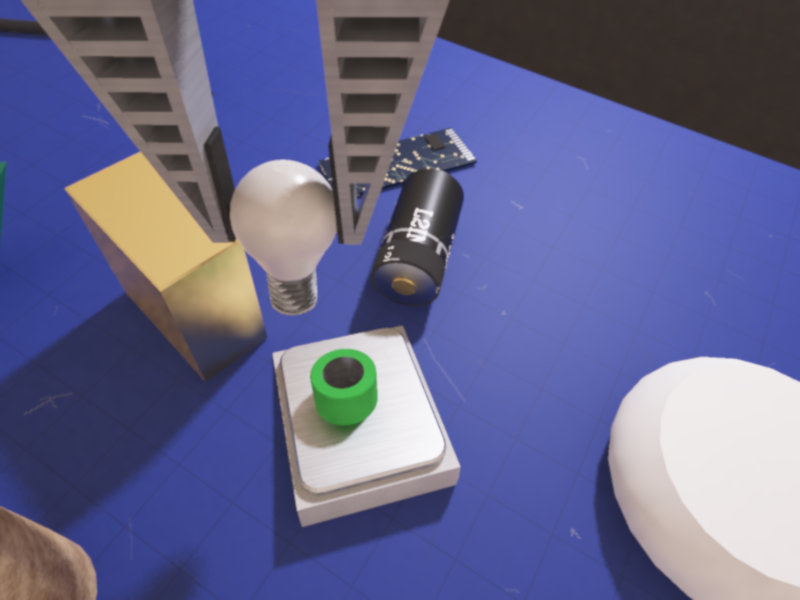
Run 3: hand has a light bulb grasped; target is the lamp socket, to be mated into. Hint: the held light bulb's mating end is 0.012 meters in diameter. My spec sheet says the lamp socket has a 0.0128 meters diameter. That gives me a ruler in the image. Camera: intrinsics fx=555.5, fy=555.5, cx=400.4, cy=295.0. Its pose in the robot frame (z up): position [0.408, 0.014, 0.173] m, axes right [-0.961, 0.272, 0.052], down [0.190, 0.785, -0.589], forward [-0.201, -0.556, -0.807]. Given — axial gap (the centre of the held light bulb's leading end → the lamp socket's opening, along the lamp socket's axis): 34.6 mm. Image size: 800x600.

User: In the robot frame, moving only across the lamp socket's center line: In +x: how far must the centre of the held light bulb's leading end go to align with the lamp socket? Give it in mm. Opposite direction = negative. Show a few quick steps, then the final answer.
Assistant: Move right ≈ 10.4 mm, along [-1.00, 0.07, 0.01]
Move away from the camera ≈ 3.2 mm, along [-0.07, -0.98, -0.21]
x: 10.4 × -1.0 + 3.2 × -0.07 = -10.6 mm
Answer: -10.6
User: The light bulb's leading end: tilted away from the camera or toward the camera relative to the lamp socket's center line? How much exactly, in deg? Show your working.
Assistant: Leading end at (294, 300)
30 mm back along its center line: (284, 200)
If it were straight, that would be at (275, 200)
The difference has a component of 1.7 px toward the camera
At about 2.44 px/mm, that's 1.7 / 2.44 = 0.7 mm
Its tail end leans asin(0.7 / 30) = 1° that way, so its leading end points away from the camera
Answer: Away, 1°
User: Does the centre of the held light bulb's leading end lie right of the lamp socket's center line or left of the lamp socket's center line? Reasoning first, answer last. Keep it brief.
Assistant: Leading end at (294, 300), lamp socket at (343, 372)
Gap along the axis ≈ 34.6 mm
Pushed straight in, it lands at (310, 386)
Its miss has a component of 35.0 px left
Scale that way ≈ 3.37 px/mm
Offset = 35.0 / 3.37 = 10.4 mm
Answer: Left
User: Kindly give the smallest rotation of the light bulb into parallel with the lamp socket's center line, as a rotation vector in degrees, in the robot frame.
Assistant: [2, 3, 1]
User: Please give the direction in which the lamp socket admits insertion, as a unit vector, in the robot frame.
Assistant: [0.00, 0.21, -0.98]
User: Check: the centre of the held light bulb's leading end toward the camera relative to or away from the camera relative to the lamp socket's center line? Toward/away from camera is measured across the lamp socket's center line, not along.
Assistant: Toward
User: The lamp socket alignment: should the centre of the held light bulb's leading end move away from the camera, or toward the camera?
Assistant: Away
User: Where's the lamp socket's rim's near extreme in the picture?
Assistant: (346, 388)
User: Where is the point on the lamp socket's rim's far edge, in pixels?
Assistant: (340, 356)
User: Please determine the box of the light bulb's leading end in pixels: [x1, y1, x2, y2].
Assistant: [271, 285, 316, 316]
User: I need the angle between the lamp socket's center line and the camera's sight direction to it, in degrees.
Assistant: 40°
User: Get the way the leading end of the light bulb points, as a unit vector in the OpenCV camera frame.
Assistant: [-0.06, 0.73, 0.68]
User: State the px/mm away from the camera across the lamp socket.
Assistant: 2.5
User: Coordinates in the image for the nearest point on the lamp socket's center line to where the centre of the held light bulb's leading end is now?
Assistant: (333, 286)
